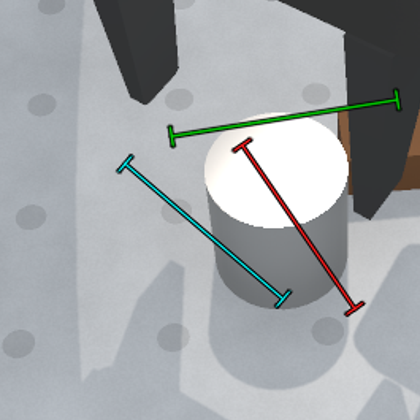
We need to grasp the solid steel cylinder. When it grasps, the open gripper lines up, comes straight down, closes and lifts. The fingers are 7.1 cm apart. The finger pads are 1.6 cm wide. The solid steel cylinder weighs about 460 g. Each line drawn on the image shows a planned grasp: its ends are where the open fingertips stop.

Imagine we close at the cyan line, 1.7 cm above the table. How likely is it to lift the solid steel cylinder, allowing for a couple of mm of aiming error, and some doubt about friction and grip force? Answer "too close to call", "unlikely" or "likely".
unlikely
